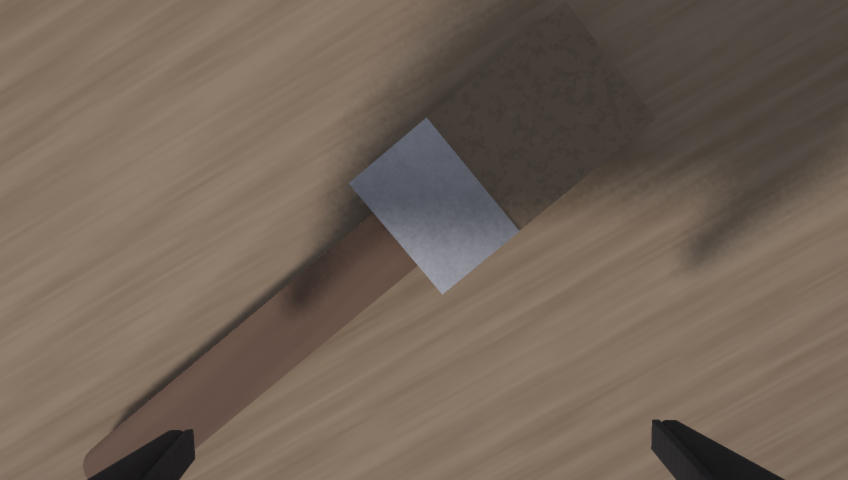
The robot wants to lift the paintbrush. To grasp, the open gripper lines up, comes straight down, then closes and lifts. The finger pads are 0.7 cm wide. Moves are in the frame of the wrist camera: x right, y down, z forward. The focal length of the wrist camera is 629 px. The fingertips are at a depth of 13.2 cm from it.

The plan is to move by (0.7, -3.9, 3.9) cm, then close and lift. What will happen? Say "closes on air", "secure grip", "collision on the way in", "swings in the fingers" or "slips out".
secure grip

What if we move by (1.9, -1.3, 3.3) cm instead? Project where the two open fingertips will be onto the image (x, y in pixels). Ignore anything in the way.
(311, 352) and (675, 345)
